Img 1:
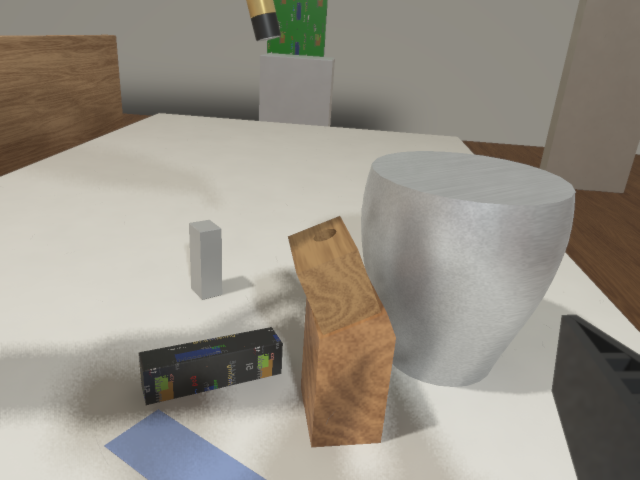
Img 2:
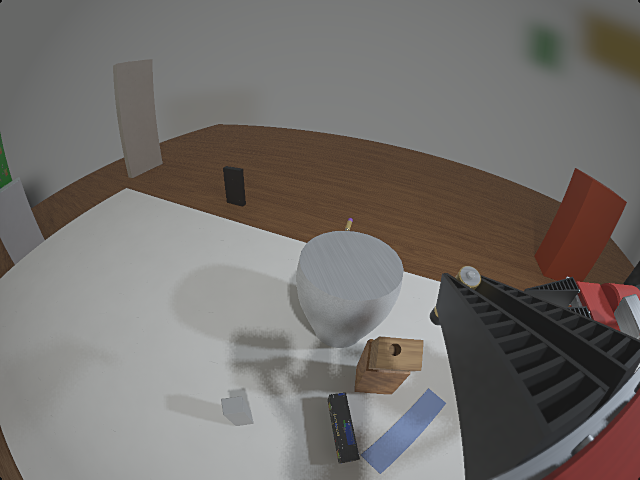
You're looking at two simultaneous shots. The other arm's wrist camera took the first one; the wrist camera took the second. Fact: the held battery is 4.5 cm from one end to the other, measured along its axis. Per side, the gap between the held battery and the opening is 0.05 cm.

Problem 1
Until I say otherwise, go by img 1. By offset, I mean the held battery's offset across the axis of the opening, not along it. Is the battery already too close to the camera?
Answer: No
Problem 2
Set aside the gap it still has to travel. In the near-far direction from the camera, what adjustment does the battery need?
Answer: Move it nearer the camera.
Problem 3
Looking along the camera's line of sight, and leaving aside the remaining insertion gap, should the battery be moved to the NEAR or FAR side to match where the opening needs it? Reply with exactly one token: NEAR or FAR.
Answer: NEAR
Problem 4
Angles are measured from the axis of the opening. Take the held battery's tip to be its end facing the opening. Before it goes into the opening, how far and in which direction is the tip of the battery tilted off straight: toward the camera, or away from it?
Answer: 6.2° toward the camera
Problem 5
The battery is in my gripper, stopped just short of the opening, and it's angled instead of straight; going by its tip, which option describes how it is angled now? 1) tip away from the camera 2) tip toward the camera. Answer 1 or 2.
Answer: 2
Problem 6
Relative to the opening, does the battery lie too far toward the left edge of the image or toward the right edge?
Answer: It lies too far toward the right edge.
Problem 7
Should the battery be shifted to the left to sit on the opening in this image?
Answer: Yes
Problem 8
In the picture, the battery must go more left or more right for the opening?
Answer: More left
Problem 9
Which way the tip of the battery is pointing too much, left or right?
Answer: It points too much to the left.
